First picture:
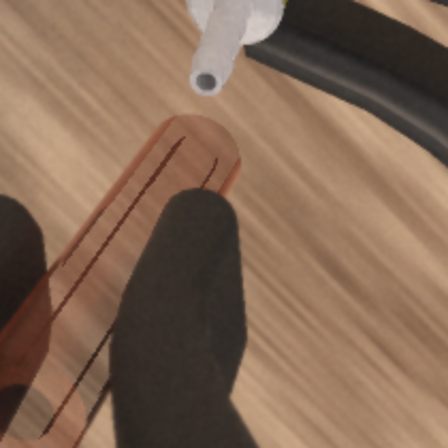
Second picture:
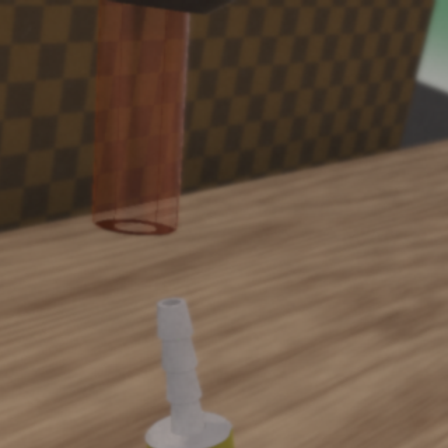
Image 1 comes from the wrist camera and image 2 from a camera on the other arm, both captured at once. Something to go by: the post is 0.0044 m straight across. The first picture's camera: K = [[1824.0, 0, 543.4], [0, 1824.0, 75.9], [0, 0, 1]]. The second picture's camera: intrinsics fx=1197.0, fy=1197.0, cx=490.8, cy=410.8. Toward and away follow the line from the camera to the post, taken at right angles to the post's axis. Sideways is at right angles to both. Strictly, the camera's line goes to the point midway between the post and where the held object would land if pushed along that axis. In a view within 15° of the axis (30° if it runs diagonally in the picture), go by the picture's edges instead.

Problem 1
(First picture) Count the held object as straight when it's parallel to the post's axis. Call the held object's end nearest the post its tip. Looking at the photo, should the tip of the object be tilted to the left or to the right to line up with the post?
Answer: To the left.

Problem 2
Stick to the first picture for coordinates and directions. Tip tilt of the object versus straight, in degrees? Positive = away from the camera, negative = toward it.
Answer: +9°

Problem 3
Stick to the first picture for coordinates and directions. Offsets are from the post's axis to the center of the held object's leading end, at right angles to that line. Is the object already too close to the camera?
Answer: No

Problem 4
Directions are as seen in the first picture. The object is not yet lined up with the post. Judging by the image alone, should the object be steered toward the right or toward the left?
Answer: Toward the left
